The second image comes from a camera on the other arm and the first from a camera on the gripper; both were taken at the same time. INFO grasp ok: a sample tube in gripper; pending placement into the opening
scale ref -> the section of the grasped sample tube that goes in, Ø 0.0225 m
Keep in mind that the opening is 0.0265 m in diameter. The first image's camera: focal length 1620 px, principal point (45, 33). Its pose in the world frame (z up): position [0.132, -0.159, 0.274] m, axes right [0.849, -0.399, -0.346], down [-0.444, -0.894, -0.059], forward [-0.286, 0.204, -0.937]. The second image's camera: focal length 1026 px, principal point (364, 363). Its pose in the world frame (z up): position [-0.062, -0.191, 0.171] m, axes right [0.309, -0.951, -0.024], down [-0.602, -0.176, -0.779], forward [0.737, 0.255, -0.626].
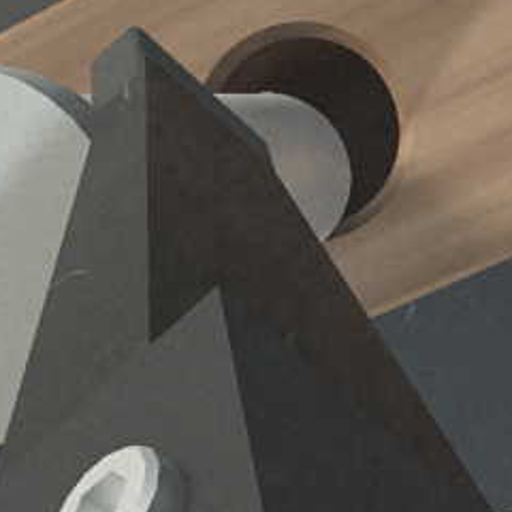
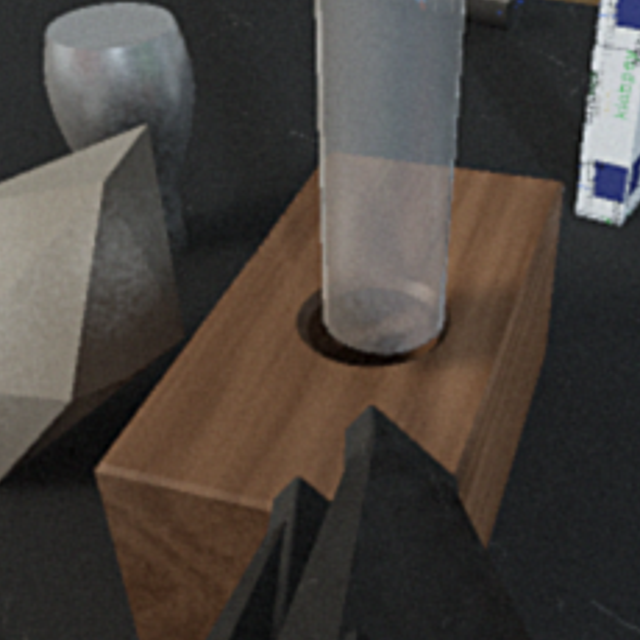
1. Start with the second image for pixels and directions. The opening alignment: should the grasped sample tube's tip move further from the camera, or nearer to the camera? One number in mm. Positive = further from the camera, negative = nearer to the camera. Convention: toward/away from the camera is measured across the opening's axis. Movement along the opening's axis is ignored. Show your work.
Tip at (383, 319), opening at (373, 318)
Gap along the axis ≈ 4.6 mm
Pushed straight in, it lands at (383, 338)
Its miss has a component of 20.7 px nearer to the camera
Scale that way ≈ 3.1 px/mm
Offset = 20.7 / 3.1 = 6.7 mm
Answer: +6.7
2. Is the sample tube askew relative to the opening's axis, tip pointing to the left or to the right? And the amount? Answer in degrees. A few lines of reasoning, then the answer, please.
Tip at (383, 319)
50 mm back along its center line: (389, 65)
If it were straight, that would be at (379, 64)
The difference has a component of 9.2 px to the right
At about 6.32 px/mm, that's 9.2 / 6.32 = 1.5 mm
Its rear end leans asin(1.5 / 50) = 2° that way, so its tip points to the left
Answer: Left, 2 deg
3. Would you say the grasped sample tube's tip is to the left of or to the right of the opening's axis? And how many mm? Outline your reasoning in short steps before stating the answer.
Tip at (383, 319), opening at (373, 318)
Gap along the axis ≈ 4.6 mm
Pushed straight in, it lands at (383, 338)
Its miss has a component of 10.1 px to the right
Scale that way ≈ 5.15 px/mm
Offset = 10.1 / 5.15 = 2.0 mm
Answer: Right, 2.0 mm
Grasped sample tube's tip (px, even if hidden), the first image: (268, 176)
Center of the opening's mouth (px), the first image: (300, 131)
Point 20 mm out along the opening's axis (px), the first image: (269, 131)
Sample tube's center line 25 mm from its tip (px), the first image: (226, 186)
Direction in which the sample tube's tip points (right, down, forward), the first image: [0.33, 0.03, 0.94]
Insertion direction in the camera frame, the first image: [0.35, 0.06, 0.94]
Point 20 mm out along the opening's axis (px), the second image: (371, 230)
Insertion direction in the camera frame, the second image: [0.02, 0.78, 0.63]
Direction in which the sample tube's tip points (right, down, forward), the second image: [-0.01, 0.78, 0.63]
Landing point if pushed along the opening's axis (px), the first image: (275, 175)
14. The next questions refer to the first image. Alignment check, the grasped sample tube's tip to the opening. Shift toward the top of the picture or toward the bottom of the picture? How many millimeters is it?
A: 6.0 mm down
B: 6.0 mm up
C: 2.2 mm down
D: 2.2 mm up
B
